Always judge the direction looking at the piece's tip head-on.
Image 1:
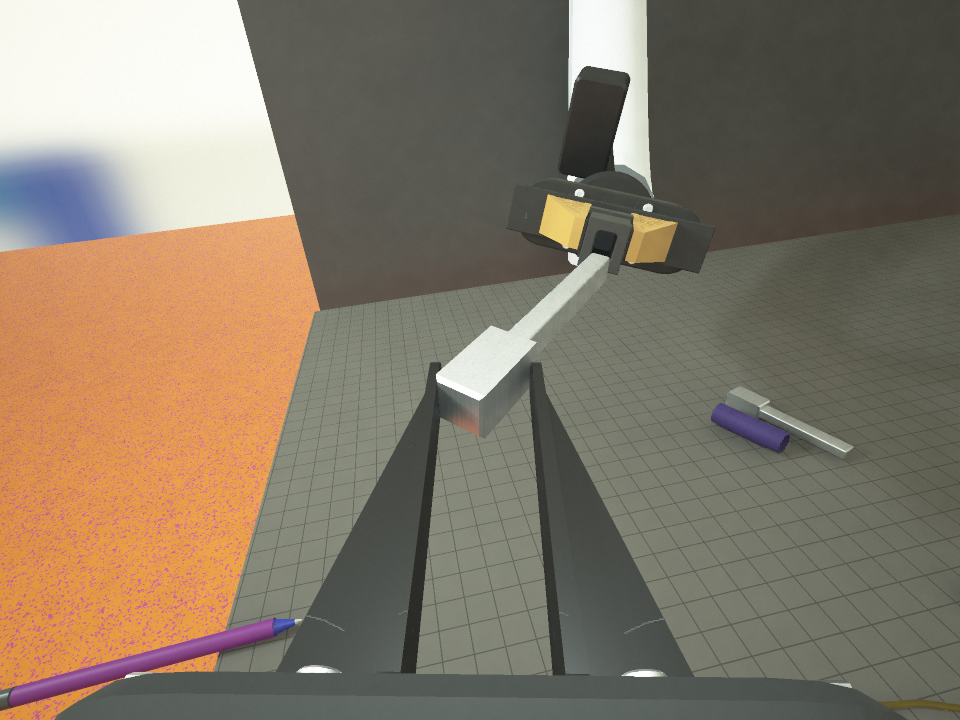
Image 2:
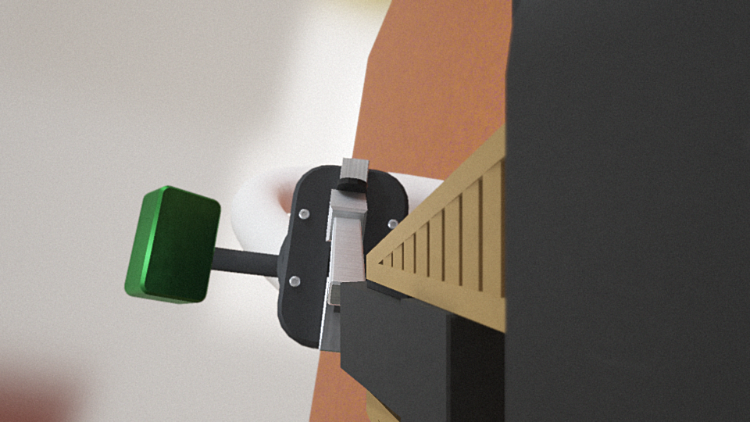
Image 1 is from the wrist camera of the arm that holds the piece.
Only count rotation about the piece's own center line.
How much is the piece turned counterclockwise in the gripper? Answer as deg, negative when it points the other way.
1
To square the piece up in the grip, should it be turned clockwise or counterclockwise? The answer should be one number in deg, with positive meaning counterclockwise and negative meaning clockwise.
-1
